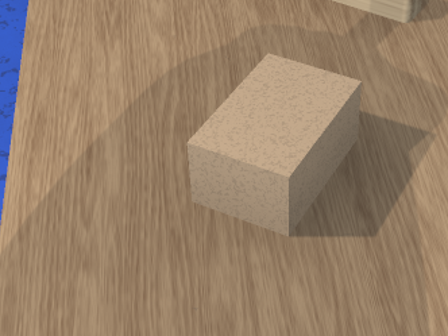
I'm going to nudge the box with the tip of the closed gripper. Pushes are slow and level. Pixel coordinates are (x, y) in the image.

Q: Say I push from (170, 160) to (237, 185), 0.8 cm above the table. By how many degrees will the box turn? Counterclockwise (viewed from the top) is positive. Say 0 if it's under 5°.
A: 27
